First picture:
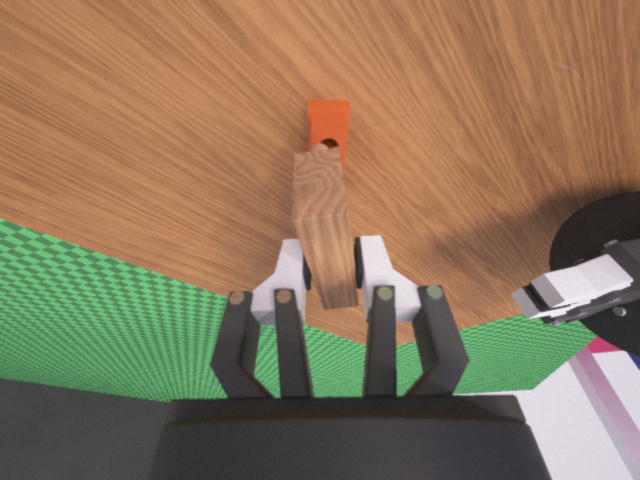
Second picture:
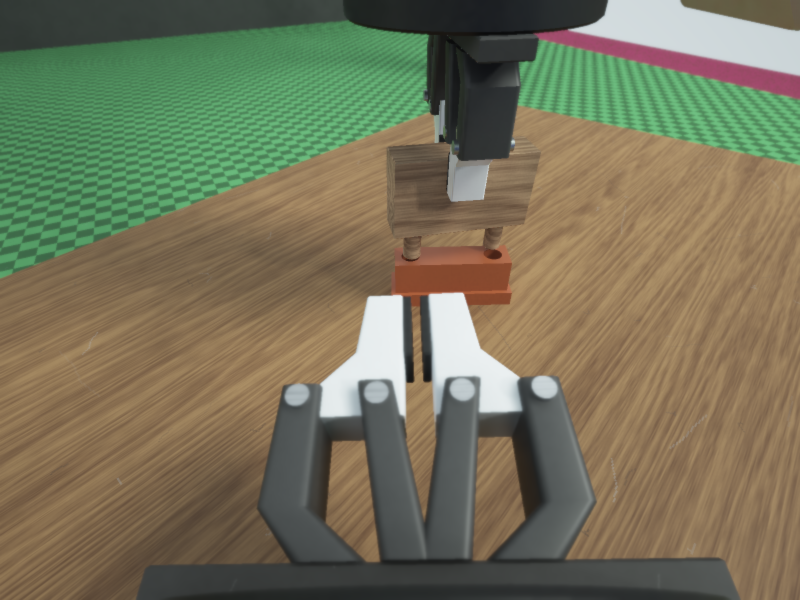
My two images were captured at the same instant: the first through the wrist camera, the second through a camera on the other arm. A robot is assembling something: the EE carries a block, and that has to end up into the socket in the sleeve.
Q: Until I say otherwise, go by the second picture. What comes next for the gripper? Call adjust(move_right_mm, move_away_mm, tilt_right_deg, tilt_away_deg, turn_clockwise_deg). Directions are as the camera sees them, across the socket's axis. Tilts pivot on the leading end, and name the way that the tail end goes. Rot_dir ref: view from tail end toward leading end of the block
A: adjust(0.1, -0.2, -2, 2, 11)
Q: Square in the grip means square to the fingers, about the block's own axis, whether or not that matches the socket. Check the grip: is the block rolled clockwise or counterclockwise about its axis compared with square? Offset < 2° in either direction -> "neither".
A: counterclockwise
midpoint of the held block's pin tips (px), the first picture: (326, 187)
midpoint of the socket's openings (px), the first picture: (326, 183)
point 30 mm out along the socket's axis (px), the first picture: (327, 229)
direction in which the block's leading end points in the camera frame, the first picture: [-0.04, -0.77, 0.64]
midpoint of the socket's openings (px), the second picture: (451, 255)
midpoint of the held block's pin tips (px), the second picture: (451, 250)
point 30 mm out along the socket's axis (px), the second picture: (456, 198)
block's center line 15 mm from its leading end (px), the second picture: (454, 223)
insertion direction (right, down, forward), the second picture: [0.02, 0.77, 0.64]
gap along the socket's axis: 2.7 mm
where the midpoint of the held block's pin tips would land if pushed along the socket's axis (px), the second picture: (451, 255)
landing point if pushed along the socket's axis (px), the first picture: (326, 183)
